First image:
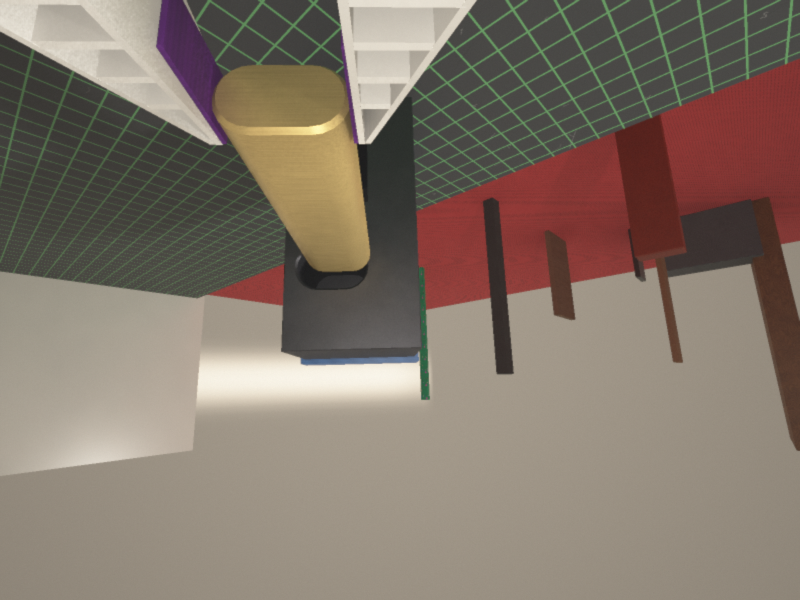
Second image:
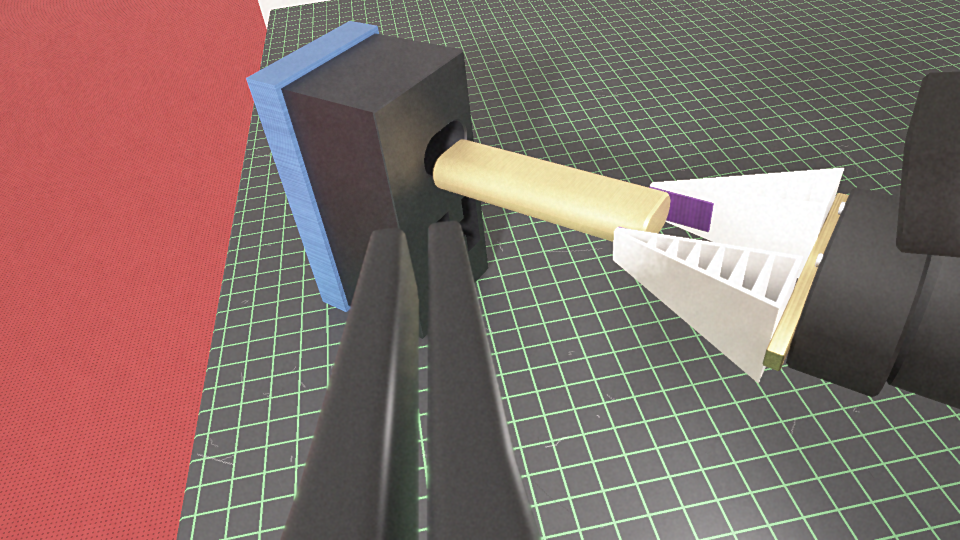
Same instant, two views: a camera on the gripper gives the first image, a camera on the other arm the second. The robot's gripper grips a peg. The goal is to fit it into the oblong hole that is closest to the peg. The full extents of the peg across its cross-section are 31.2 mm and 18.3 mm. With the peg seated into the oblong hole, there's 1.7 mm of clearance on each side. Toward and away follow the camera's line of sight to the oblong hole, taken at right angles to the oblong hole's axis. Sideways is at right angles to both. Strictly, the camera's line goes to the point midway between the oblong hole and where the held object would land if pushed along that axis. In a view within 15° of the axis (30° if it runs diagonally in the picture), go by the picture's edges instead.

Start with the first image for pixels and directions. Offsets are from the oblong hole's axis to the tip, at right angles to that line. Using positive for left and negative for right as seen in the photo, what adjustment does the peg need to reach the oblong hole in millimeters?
+5.6 mm
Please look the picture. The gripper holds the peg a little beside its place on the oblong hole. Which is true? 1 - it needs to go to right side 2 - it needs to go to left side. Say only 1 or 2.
2
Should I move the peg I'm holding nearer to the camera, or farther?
I should move it nearer.
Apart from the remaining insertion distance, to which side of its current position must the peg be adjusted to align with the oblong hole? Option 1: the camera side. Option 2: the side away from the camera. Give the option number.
1
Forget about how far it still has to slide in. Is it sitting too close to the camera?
No
